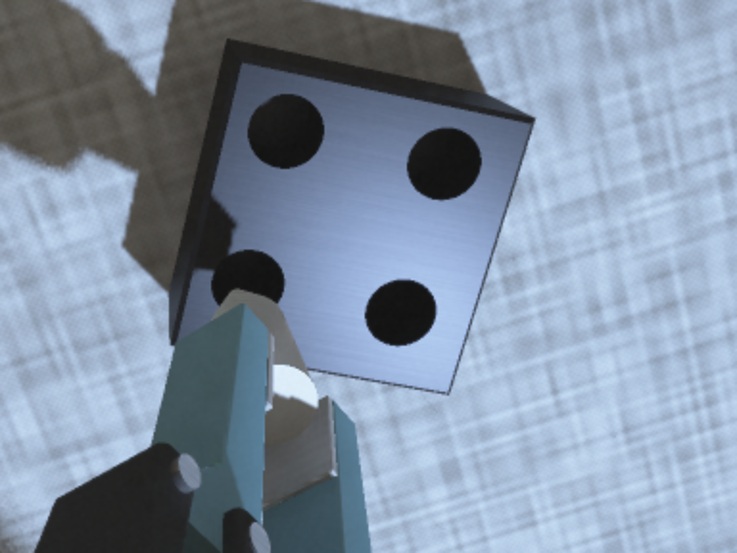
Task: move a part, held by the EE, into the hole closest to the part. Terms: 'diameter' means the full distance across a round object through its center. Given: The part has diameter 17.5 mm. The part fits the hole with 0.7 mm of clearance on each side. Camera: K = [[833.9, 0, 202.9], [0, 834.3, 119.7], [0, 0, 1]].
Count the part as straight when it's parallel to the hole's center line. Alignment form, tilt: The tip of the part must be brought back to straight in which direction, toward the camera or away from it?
The tip must be brought back 3° away from the camera.

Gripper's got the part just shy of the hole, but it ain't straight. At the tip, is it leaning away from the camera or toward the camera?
Toward

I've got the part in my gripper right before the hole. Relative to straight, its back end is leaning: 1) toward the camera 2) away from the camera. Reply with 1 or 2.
2

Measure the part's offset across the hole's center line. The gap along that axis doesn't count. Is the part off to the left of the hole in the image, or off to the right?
It's off to the left.

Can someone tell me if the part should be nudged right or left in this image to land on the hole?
It should be nudged right.

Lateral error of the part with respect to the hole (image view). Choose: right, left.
Left

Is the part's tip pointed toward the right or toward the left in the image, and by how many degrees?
Toward the left, 3°

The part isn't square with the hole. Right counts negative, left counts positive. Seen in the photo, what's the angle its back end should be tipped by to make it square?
3°

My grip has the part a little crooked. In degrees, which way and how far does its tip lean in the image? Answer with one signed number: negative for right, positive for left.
3°

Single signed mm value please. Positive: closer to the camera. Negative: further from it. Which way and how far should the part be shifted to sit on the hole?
-1.8

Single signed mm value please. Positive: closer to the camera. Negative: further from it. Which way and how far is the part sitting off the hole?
1.8

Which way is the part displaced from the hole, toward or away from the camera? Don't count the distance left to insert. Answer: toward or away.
toward
